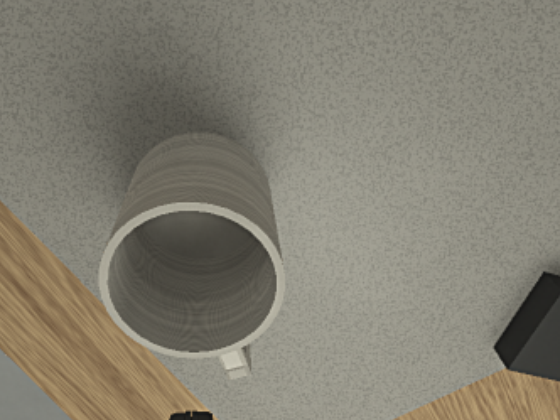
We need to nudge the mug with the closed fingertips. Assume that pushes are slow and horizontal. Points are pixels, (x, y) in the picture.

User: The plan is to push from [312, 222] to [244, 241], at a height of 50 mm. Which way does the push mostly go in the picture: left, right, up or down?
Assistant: left

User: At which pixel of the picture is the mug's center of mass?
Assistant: [202, 242]

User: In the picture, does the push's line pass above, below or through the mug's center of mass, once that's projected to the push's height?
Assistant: Through it

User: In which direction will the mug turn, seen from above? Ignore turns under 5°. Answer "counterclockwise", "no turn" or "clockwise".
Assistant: no turn
